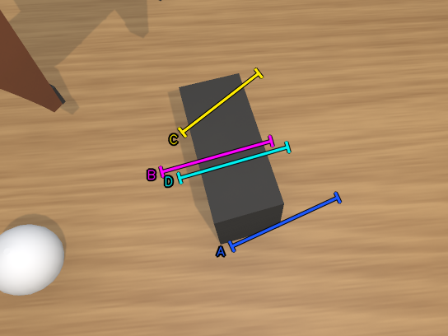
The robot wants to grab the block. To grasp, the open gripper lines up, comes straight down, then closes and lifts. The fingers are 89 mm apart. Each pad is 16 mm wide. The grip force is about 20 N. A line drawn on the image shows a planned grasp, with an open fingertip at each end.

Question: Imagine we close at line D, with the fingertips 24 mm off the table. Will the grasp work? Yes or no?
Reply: Yes
